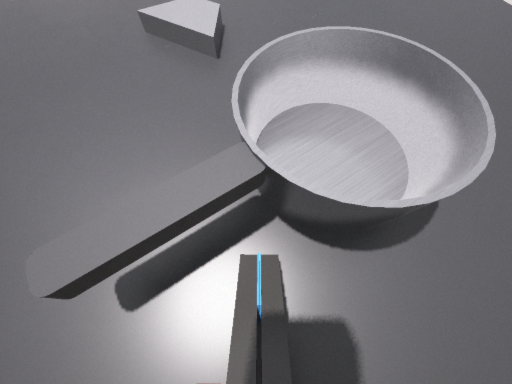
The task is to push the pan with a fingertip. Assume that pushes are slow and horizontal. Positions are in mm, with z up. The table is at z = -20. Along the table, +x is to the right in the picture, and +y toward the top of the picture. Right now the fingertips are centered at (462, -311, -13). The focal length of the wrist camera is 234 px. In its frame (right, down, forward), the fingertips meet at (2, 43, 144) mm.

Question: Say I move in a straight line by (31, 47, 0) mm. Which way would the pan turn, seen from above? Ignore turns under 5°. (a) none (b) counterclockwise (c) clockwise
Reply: a

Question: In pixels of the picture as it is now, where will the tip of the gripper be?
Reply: (302, 194)

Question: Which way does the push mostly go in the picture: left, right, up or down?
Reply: up

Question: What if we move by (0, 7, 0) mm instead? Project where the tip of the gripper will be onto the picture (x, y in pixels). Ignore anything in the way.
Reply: (259, 251)

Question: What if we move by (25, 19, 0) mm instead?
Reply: (297, 231)

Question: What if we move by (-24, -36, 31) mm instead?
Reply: (203, 332)
